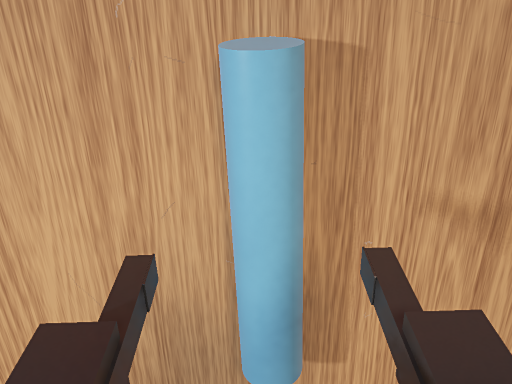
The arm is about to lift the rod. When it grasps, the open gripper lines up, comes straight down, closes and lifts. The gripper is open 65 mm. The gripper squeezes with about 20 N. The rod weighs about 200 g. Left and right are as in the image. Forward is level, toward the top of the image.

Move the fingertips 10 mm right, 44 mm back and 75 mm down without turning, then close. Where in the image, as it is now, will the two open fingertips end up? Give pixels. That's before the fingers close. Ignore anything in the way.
[210, 250] and [339, 246]

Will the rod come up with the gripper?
No.

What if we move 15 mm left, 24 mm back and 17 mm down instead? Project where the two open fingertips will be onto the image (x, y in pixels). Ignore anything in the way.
[129, 293] and [303, 287]

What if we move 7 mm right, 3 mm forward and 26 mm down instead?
[186, 217] and [364, 211]

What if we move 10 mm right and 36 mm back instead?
[195, 350] and [379, 344]

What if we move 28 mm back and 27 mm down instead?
[175, 285] and [338, 280]
